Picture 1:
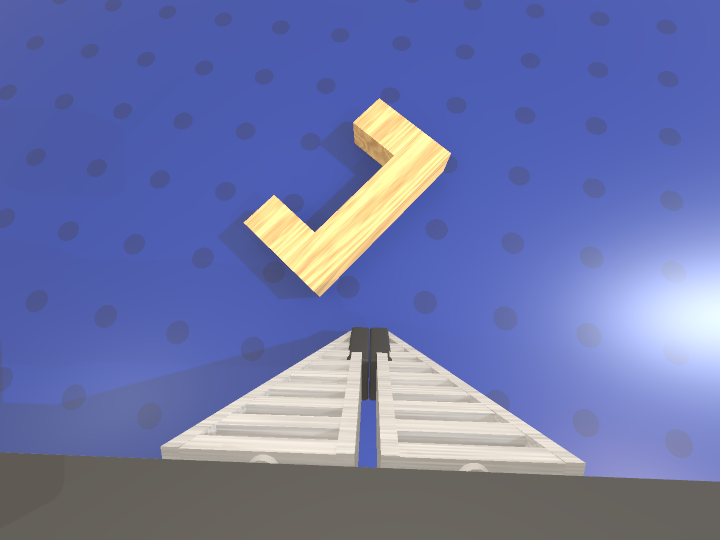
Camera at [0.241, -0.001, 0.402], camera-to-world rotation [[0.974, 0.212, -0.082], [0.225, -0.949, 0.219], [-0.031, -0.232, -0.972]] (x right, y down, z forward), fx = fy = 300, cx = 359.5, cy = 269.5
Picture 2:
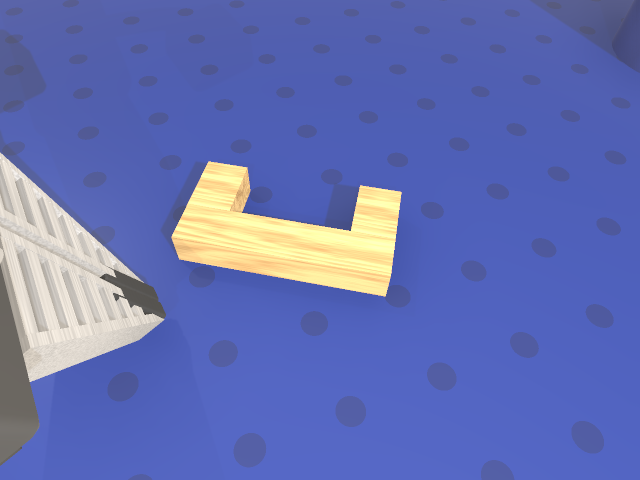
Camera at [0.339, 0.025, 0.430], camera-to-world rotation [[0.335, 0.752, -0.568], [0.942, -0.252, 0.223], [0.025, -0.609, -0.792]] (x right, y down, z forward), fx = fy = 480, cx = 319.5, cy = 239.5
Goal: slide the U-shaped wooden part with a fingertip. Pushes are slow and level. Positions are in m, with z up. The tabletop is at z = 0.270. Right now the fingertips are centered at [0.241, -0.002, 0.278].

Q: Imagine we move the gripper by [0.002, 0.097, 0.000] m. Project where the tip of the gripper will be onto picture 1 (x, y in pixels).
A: [417, 138]

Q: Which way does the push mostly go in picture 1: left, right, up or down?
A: up

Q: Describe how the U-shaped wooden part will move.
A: It slides, and turns counterclockwise by about 20° (seen from above).

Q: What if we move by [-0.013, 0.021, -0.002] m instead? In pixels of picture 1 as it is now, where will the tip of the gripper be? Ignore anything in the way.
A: [351, 288]

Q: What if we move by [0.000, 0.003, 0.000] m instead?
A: [371, 336]

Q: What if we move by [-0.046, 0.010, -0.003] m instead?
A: [270, 294]

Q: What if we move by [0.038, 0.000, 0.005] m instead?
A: [469, 366]
